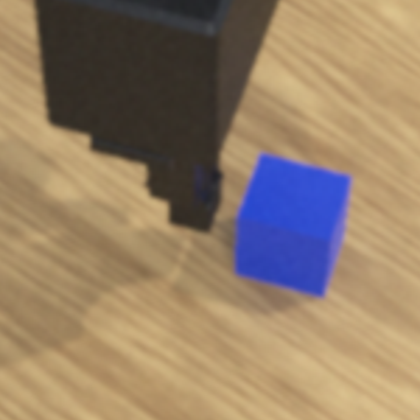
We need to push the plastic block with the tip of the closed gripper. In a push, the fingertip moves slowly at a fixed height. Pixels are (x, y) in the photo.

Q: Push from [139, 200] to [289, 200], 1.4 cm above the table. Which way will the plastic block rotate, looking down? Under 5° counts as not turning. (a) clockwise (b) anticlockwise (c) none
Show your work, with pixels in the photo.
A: In the photo, it goes mostly right.
The center of mass is at [292, 226]. Projected to the push's height, it's at [291, 233].
The push's line passes above the center of mass.
Pushing right, above the center of mass, turns it clockwise.
Answer: a
